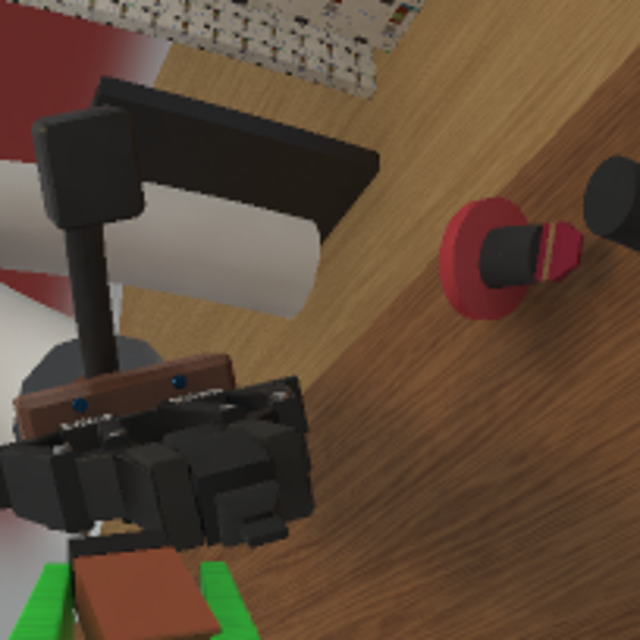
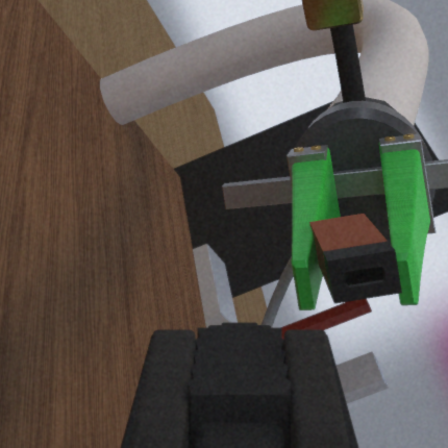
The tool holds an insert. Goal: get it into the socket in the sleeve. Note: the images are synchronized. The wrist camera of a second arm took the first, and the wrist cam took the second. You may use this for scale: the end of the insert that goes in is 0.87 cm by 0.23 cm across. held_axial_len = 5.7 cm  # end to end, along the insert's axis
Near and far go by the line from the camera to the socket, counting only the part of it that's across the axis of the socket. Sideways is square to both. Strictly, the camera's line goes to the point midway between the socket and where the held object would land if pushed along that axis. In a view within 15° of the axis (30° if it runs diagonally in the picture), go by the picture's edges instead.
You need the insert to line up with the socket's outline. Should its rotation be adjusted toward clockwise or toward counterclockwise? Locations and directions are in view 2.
It should be adjusted toward counterclockwise.
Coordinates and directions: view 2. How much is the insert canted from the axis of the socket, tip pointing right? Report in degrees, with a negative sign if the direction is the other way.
0.0
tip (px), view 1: (269, 538)
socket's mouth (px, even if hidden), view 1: (115, 561)
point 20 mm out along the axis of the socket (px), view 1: (94, 515)
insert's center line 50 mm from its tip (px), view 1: (198, 449)
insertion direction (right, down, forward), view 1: [0.29, 0.34, -0.90]
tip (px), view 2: (239, 327)
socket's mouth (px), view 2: (364, 277)
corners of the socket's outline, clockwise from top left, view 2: (345, 273), (382, 267), (384, 280), (347, 286)
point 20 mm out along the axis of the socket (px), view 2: (386, 312)
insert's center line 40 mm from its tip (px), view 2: (239, 443)
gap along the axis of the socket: 8.4 mm
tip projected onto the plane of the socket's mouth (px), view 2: (239, 311)
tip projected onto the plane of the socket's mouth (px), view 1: (284, 557)
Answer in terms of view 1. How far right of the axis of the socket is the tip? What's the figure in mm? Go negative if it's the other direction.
26.9
